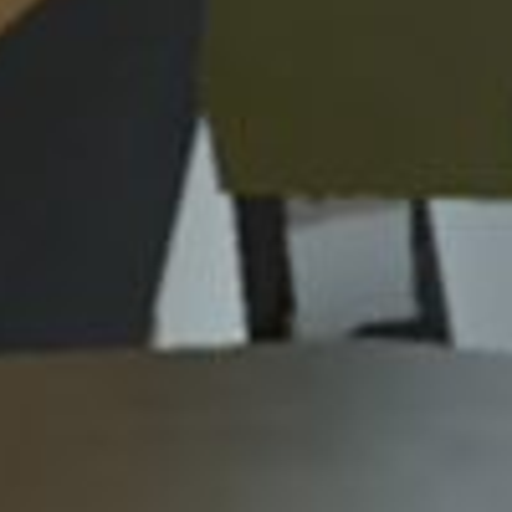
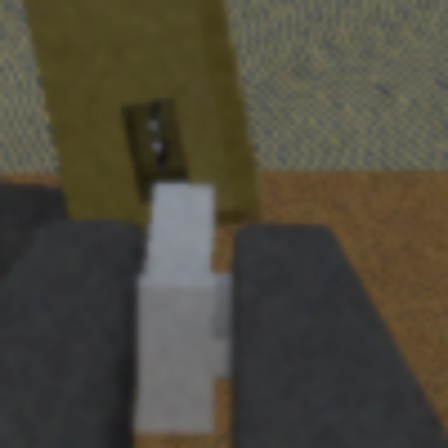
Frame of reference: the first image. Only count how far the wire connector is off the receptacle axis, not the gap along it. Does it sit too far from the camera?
Yes.
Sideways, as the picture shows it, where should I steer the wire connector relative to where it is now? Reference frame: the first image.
Further right
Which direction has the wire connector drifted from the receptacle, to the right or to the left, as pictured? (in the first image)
It has drifted to the left.
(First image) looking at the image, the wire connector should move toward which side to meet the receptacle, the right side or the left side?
the right side
